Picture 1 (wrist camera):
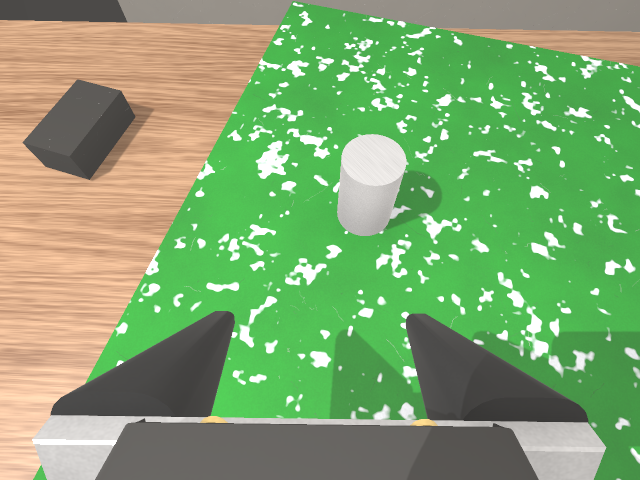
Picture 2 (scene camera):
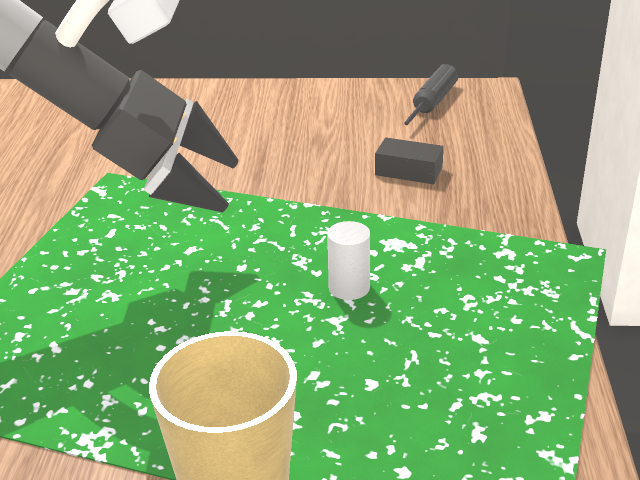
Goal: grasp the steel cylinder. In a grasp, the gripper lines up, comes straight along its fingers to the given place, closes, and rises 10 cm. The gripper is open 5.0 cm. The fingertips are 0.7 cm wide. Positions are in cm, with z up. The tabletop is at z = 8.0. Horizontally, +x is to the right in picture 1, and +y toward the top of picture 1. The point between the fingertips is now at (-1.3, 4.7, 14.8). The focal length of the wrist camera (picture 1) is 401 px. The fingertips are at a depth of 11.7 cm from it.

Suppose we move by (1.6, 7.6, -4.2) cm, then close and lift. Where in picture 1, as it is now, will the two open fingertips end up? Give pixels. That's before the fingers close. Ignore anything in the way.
(300, 186) and (406, 188)

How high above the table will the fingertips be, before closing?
2.6 cm

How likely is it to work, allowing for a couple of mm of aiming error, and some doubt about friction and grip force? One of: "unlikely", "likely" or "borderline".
likely
